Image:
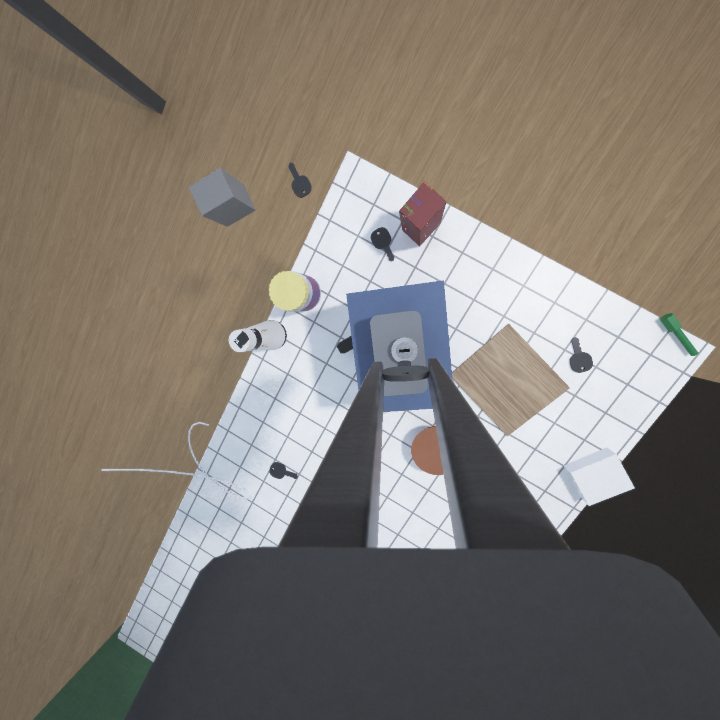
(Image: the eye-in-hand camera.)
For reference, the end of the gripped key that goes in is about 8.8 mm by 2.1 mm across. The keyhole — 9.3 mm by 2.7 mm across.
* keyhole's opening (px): (404, 350)
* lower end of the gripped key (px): (404, 362)
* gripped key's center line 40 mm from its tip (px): (405, 375)
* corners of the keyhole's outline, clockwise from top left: (398, 349), (409, 348), (409, 351), (399, 352)
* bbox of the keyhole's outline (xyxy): [398, 348, 409, 352]
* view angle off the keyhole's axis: 7°
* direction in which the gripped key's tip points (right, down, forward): [0.11, -0.18, 0.98]
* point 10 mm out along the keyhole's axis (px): (403, 352)
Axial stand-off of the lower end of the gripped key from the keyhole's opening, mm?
Unclear when looking along the axis: roughly 51 to 81 mm. A look from the side would settle it.
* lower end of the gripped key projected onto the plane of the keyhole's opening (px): (407, 348)
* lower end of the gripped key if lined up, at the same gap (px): (400, 364)
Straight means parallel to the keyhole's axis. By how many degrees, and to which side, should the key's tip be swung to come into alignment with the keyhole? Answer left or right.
3 degrees, right
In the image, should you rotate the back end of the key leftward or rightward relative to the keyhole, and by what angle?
Leftward, 3°
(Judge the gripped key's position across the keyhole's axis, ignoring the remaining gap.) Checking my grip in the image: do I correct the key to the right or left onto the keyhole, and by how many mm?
Left, 2.7 mm
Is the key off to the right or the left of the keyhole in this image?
The right
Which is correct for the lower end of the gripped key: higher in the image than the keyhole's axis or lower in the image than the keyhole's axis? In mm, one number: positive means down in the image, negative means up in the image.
-1.8
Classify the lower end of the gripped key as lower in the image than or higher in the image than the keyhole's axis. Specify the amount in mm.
higher, 1.8 mm
